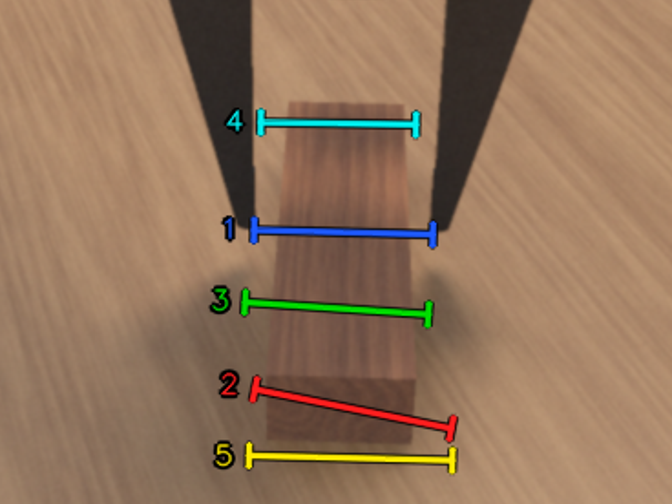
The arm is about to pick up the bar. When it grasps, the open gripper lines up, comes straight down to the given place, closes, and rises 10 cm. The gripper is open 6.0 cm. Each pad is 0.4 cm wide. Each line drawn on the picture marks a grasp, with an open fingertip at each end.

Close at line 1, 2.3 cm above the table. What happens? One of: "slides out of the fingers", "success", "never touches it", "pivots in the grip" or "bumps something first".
success
